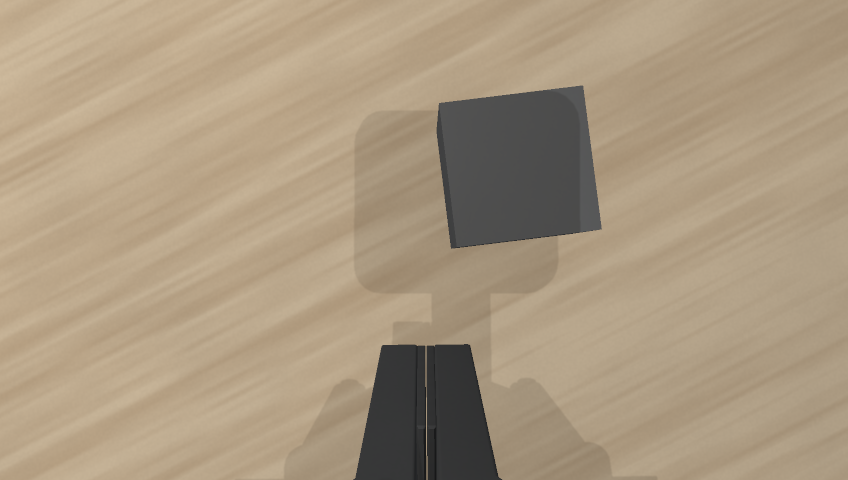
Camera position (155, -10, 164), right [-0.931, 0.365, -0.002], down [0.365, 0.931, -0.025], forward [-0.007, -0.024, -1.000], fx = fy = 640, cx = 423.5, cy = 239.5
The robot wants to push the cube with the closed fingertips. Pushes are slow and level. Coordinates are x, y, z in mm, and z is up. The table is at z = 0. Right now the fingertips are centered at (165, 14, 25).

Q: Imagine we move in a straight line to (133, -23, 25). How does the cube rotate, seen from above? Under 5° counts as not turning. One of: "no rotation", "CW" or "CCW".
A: CW

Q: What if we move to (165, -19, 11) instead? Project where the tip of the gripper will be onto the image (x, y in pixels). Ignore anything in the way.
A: (374, 235)

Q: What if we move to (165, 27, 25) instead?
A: (447, 433)

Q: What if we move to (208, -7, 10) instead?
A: (228, 350)

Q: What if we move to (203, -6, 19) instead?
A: (235, 351)

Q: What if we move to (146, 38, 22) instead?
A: (547, 445)

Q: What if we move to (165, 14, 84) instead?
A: (426, 467)
